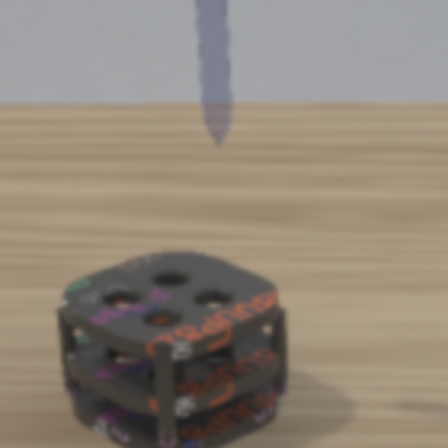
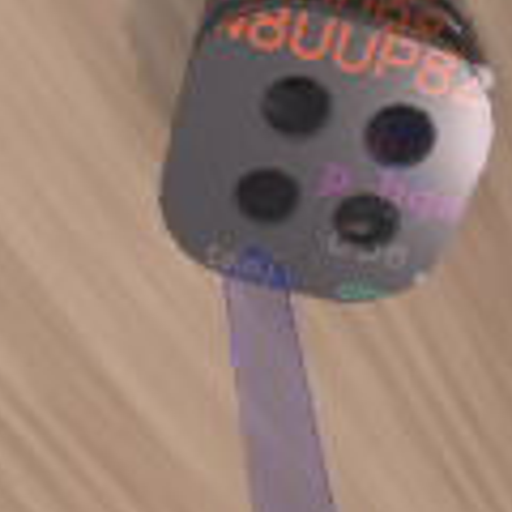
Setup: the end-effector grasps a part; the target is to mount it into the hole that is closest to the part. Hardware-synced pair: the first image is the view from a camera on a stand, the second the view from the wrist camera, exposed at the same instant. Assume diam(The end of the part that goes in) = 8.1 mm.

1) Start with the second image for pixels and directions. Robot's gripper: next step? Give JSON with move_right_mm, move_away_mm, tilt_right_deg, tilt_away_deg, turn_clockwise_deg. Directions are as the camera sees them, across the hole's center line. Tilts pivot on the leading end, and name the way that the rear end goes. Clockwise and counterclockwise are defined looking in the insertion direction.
{"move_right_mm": 6.0, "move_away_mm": 0.0, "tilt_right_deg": -7, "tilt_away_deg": 4, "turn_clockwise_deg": 0}
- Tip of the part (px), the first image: (219, 143)
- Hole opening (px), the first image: (212, 296)
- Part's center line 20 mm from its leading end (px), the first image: (215, 75)
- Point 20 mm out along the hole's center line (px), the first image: (210, 231)
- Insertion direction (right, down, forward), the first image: [0.01, 0.85, 0.53]
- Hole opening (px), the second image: (296, 108)
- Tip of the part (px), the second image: (250, 253)
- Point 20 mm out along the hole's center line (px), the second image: (295, 167)
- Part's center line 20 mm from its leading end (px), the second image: (264, 339)
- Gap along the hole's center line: 44 mm
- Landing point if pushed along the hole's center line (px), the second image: (261, 107)
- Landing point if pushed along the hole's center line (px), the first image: (224, 289)
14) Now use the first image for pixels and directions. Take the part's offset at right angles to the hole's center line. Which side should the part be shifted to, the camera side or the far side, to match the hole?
The camera side, 5 mm.
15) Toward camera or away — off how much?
5 mm away from the camera.
